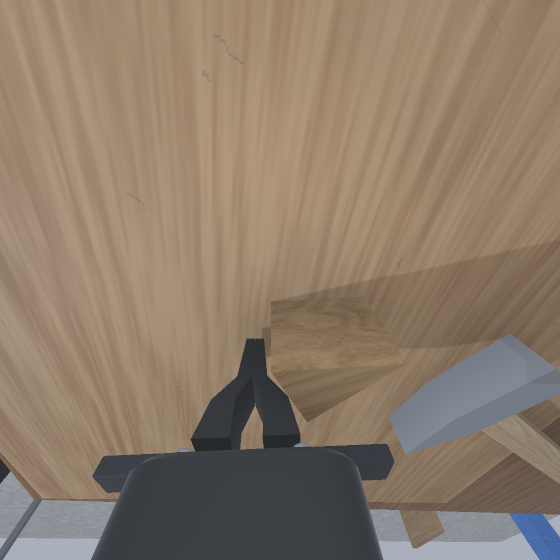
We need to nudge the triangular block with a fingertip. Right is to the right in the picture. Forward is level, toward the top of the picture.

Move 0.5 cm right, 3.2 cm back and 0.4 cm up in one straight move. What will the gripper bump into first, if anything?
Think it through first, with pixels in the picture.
Path of the gripper's tip: (256, 353) to (268, 397)
Height above the table: 0.6 cm to 1.0 cm
Nothing is in the way.
Answer: Nothing
